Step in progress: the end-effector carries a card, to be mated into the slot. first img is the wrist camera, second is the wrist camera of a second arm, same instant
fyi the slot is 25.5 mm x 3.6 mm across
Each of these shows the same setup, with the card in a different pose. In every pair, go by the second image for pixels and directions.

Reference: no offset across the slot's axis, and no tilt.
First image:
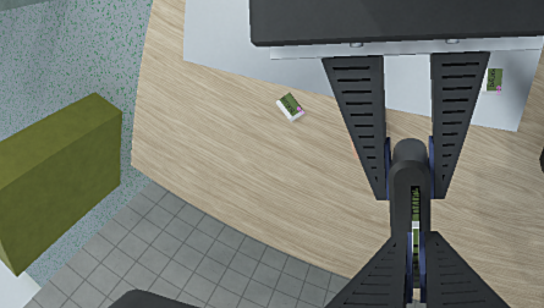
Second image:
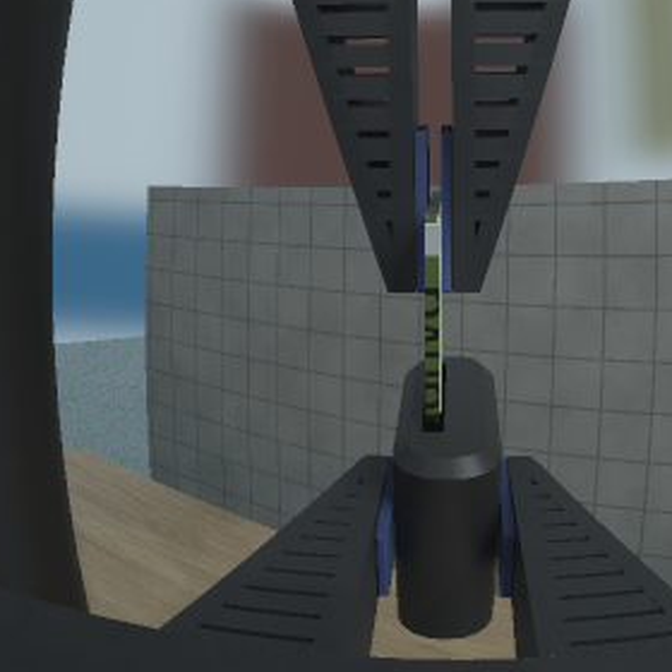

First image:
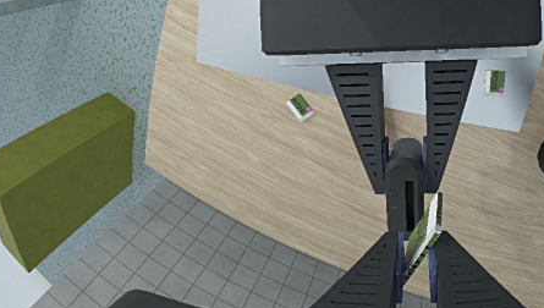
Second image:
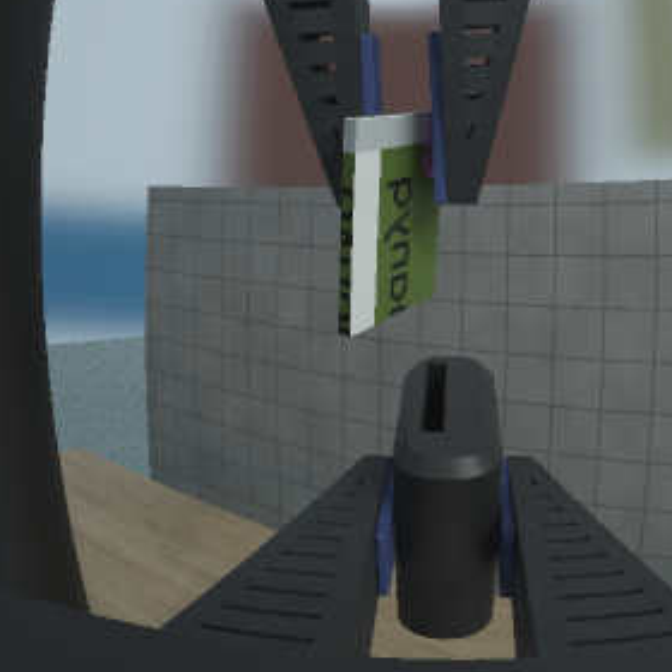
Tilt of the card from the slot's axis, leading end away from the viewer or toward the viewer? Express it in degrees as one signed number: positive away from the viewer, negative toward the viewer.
0

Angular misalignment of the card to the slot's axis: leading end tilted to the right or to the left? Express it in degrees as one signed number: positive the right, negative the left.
-3

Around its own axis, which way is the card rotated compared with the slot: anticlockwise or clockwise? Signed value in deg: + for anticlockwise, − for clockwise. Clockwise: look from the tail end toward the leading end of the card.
-29

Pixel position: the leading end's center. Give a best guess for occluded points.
[390, 314]

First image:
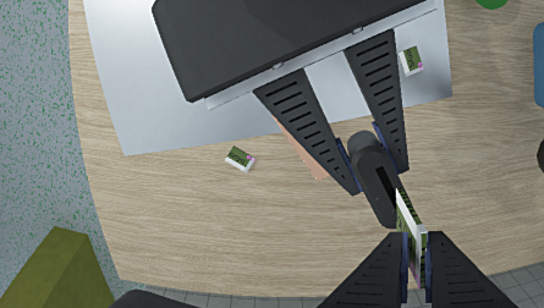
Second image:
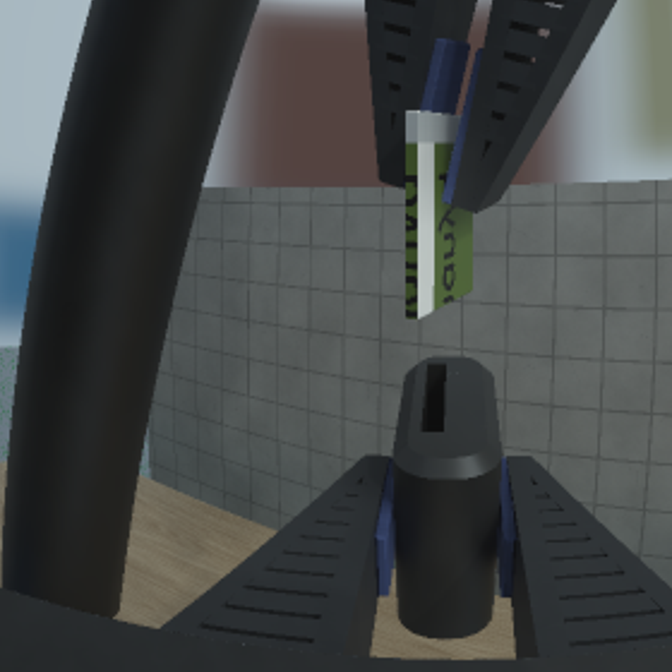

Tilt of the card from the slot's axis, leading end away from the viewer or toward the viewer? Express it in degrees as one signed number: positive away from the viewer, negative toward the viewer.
-7

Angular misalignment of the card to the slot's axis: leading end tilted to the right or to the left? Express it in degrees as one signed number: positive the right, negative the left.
0

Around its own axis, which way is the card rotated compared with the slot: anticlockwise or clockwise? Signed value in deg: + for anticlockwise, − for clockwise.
-22

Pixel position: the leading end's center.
[441, 304]
